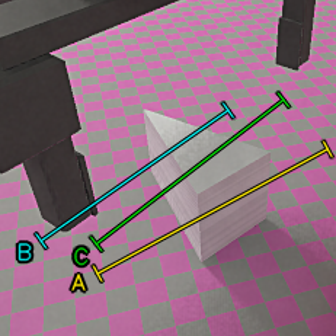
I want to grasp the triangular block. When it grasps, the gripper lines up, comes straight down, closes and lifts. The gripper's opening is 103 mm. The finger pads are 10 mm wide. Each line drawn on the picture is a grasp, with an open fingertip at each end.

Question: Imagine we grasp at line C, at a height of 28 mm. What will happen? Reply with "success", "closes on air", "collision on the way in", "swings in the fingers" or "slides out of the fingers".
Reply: success
